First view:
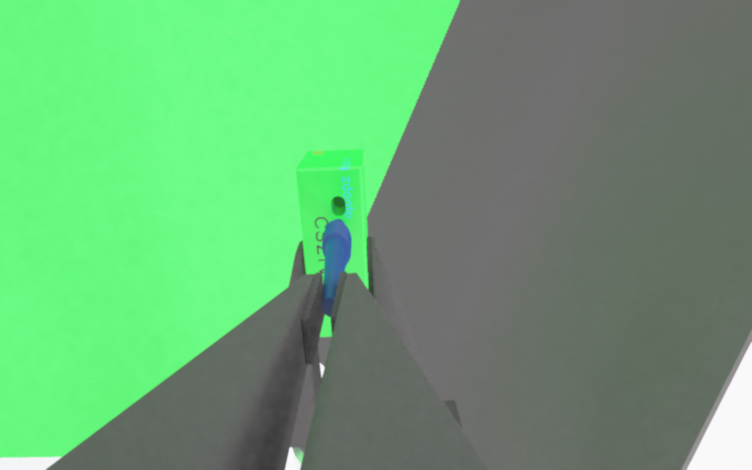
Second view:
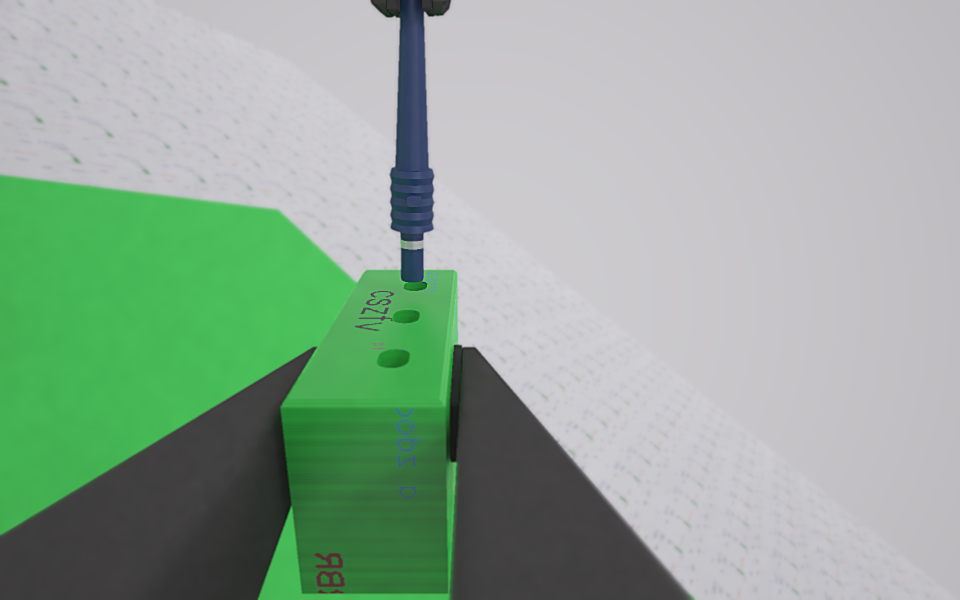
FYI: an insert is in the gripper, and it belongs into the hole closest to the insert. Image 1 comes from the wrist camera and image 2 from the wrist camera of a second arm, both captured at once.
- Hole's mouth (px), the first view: (338, 206)
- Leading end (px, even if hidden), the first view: (339, 227)
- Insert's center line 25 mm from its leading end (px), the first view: (336, 249)
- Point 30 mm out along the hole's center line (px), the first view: (332, 230)
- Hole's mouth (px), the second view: (415, 285)
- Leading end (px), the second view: (412, 278)
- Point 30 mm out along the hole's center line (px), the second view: (411, 168)
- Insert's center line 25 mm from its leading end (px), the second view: (412, 174)
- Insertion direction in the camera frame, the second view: [0.00, 0.95, 0.32]
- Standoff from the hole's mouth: 4 mm
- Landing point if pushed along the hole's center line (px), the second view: (412, 295)
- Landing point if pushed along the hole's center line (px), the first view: (339, 224)

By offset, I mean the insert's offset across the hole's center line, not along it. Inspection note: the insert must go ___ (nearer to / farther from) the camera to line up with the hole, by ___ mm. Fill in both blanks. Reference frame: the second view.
Farther from, 8 mm

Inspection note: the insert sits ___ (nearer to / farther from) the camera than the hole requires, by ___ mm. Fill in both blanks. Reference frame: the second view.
Nearer to, 8 mm

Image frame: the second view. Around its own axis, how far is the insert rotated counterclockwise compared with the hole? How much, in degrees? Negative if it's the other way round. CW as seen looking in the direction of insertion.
+8.5

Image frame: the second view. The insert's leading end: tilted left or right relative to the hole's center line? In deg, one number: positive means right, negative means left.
-1.8

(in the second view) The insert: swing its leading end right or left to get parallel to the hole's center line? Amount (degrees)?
1.8 degrees right

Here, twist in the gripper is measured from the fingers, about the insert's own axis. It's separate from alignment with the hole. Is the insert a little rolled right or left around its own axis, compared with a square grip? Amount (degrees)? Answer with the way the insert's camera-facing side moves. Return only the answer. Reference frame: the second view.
8.5 degrees right

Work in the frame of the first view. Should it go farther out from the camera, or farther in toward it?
Farther in toward the camera, 8 mm.

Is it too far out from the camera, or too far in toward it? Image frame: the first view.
Too far out from the camera, 8 mm.
